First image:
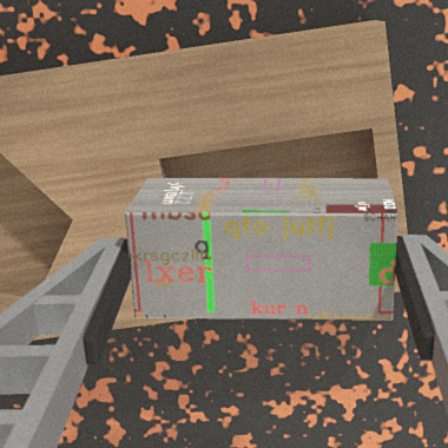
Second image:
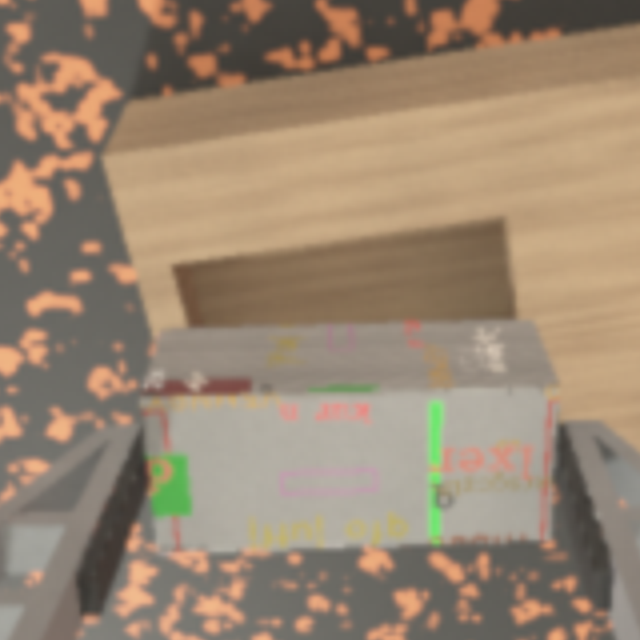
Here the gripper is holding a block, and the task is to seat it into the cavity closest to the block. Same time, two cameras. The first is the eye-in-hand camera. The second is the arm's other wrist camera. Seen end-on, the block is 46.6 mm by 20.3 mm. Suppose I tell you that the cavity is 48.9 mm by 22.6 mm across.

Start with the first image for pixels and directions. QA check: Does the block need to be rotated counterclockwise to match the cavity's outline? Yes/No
Yes
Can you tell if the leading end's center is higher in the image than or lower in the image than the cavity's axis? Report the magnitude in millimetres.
lower, 1.0 mm
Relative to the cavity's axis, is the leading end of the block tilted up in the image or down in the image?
up
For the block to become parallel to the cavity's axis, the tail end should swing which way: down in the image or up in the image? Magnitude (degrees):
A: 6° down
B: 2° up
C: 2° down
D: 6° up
D
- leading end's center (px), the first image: (268, 226)
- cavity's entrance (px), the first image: (272, 191)
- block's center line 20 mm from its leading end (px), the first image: (261, 267)
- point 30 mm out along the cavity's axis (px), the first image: (267, 226)
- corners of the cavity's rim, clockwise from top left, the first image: (158, 158), (372, 128), (383, 224), (177, 252)
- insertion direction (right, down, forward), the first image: [0.01, -0.29, 0.96]
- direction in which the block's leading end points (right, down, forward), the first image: [0.03, -0.38, 0.92]
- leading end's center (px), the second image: (350, 396)
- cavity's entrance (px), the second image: (350, 310)
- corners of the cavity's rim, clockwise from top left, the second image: (170, 264), (508, 215), (521, 353), (206, 397)
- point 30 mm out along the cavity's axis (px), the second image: (351, 417)
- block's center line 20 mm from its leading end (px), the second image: (354, 471)
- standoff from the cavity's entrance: 26.3 mm
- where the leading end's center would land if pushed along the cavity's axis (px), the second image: (350, 303)
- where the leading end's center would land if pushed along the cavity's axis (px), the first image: (273, 196)
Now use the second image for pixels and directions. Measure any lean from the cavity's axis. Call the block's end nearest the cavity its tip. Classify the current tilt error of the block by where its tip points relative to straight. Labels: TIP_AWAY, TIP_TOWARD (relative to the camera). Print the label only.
TIP_AWAY
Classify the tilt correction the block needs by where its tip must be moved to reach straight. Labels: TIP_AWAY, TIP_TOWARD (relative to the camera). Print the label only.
TIP_TOWARD
